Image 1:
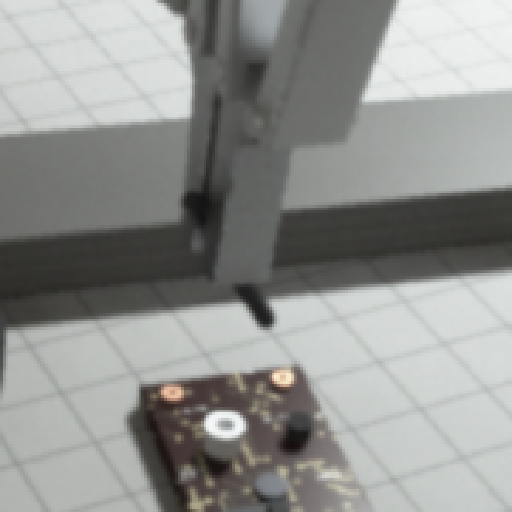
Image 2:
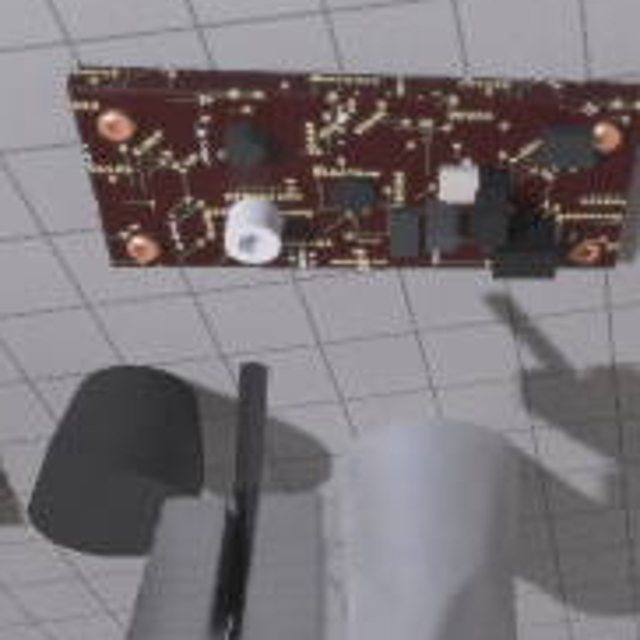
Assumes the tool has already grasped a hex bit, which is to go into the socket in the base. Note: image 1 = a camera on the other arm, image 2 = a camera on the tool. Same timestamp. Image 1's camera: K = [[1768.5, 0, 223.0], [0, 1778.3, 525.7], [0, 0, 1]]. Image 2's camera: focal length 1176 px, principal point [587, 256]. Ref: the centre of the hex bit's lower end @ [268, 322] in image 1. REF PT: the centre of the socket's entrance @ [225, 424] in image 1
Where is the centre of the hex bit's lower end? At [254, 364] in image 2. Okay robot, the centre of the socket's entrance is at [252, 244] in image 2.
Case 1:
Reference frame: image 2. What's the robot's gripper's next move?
Swing the hex bit's tail end 4° left and 30° to the near side, pivoting on its tip. Turn it 3° clockwise, as seen from its tail end. Shift the hex bit 1.9 mm left and 5.9 mm to the far side. Then push it straight in.
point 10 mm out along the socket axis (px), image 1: [228, 384]
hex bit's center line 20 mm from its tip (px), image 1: [222, 249]
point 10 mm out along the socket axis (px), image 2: [246, 298]
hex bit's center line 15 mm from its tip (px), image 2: [249, 488]
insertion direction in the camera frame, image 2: [-0.10, -0.73, 0.68]
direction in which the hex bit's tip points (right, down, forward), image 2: [-0.03, -0.97, 0.22]
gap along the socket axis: 25.7 mm
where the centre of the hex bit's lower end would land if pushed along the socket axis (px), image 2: [270, 217]
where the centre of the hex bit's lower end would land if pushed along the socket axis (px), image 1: [256, 430]
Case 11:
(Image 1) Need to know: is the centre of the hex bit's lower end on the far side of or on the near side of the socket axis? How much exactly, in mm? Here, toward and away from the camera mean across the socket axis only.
0.7 mm to the near side
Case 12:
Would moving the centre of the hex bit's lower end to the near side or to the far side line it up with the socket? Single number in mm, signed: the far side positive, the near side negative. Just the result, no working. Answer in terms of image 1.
0.7
